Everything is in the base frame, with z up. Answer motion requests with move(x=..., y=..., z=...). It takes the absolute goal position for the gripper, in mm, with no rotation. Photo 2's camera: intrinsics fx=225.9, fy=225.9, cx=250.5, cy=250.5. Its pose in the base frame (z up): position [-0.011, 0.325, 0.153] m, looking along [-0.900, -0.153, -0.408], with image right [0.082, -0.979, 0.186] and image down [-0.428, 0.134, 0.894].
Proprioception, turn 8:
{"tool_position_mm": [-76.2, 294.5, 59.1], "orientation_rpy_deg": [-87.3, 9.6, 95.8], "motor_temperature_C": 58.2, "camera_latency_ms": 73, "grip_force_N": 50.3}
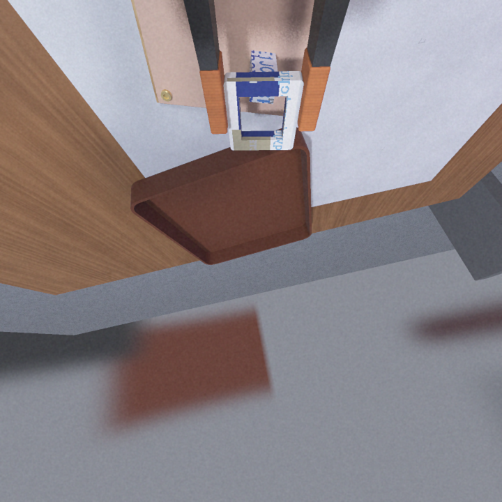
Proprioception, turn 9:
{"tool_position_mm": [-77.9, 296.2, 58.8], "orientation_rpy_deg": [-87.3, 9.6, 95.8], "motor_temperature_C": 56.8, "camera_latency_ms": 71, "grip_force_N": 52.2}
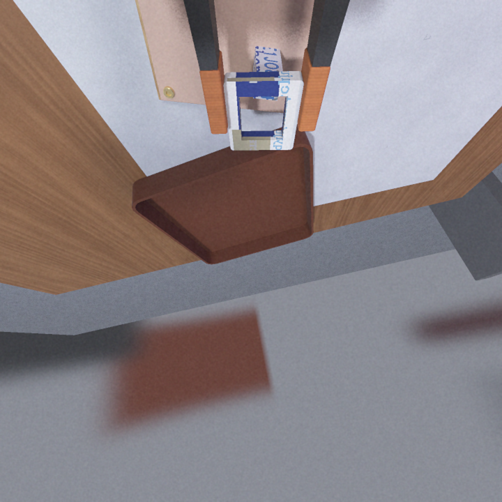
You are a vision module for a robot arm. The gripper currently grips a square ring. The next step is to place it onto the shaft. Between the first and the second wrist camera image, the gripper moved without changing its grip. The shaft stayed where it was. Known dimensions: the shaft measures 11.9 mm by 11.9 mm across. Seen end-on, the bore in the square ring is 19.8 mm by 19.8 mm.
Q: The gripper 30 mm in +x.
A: move(x=-47.9, y=296.2, z=58.8)

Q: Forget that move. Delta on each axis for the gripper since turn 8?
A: [-1.7, 1.7, -0.3]
